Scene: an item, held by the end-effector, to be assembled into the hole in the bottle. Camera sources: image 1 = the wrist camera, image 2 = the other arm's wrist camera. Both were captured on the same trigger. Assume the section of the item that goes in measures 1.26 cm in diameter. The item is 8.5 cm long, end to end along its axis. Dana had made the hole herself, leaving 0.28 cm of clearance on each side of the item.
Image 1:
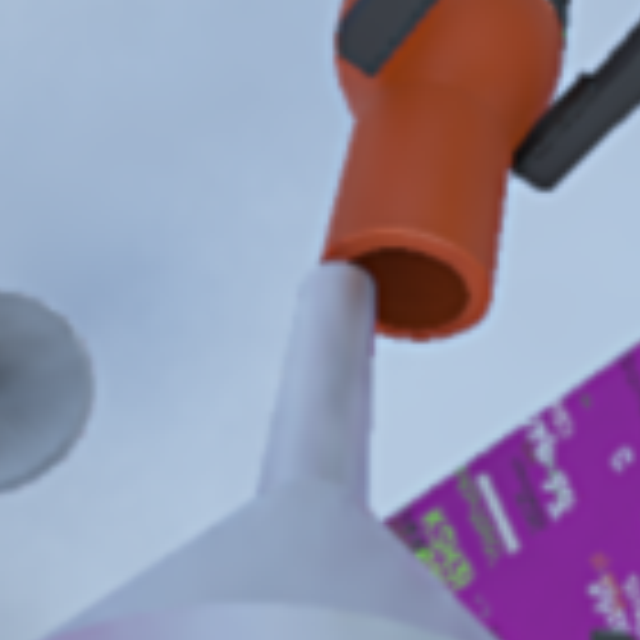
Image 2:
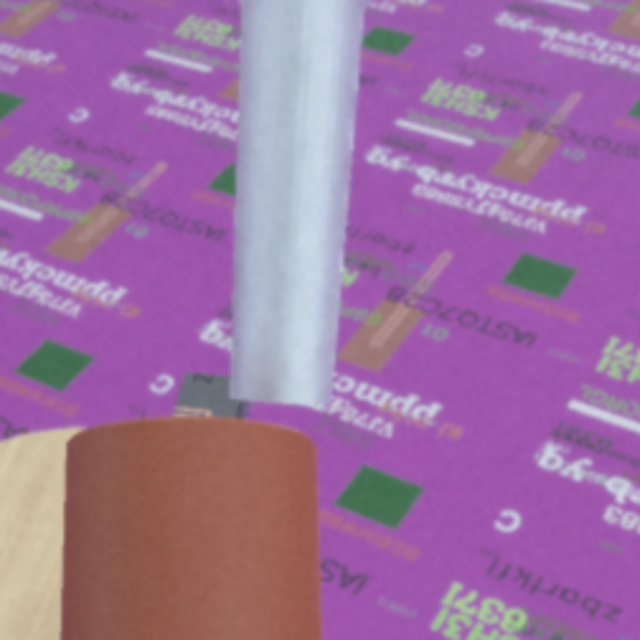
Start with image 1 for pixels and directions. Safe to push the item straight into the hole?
No. Tilt the item's back end 4 degrees to the left and 15 degrees away from the viewer, pivoting on its tip. Shift the item 9 mm to the right and 3 mm away from the viewer. Then push it straight in.
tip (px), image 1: (337, 292)
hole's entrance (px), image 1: (404, 290)
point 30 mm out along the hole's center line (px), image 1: (368, 480)
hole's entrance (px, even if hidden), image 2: (191, 443)
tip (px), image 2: (280, 401)
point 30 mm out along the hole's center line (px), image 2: (191, 157)
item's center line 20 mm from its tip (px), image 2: (291, 201)
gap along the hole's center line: 5 mm
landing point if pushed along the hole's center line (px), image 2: (281, 448)
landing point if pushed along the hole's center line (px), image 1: (343, 265)
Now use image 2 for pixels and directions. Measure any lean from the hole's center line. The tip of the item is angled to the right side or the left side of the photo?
It is angled to the left side.
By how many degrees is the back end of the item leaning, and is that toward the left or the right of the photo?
4°, toward the right.
